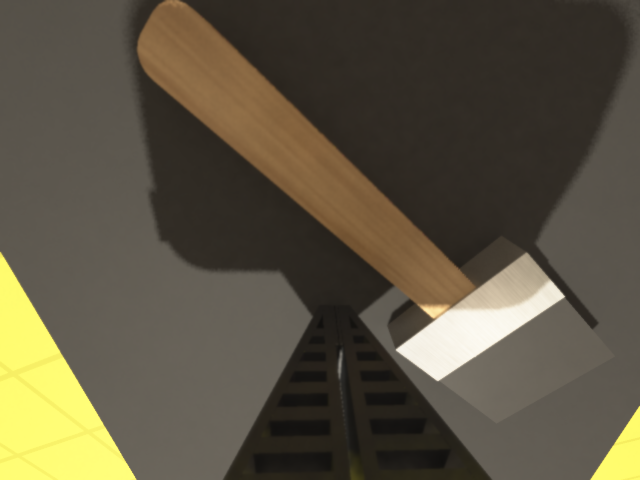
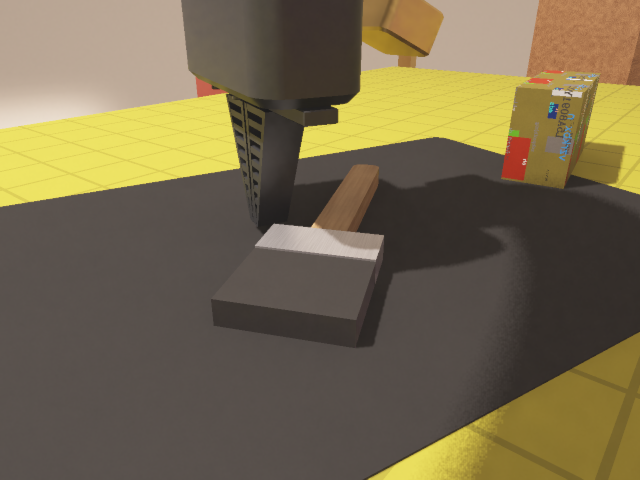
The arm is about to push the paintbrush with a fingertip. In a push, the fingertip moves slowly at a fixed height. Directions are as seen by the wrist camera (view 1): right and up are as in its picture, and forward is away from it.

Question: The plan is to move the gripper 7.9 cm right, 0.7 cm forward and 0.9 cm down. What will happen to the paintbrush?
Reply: It slides, and turns counterclockwise by about 30° (seen from above).
